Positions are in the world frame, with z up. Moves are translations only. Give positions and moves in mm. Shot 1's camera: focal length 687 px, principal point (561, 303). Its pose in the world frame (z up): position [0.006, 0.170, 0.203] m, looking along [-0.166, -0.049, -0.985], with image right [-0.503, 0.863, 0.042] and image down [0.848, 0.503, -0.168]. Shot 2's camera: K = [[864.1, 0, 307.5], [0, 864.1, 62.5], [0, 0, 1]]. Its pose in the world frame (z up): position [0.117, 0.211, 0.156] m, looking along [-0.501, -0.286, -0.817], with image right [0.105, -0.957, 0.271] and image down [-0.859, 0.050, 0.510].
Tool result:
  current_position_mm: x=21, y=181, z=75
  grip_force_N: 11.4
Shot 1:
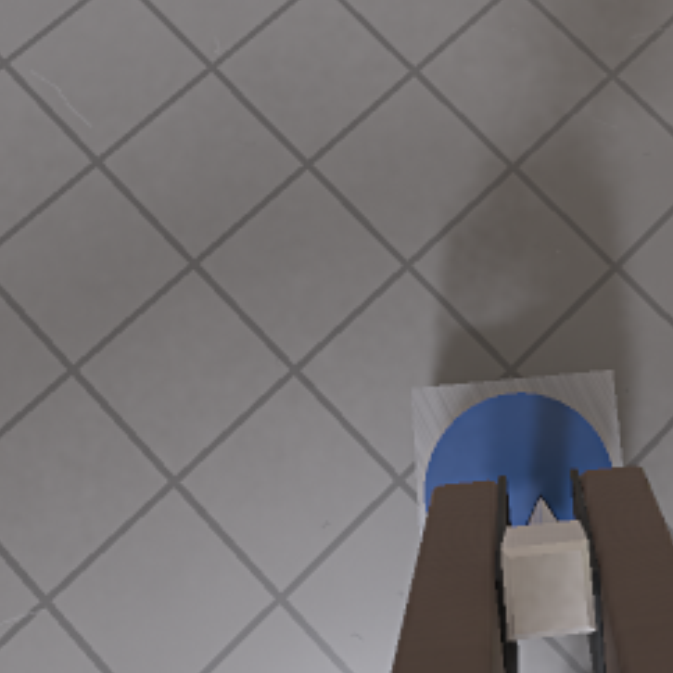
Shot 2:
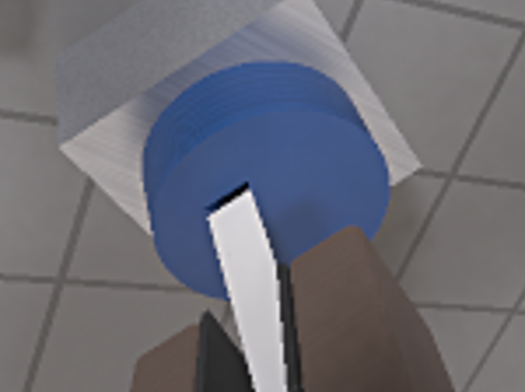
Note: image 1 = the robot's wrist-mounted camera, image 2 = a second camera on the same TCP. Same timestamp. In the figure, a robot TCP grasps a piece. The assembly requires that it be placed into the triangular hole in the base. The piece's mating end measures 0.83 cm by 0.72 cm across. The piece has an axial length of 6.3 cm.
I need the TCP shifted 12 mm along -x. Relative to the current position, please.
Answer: x=-12, y=0, z=0

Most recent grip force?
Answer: 11.4 N
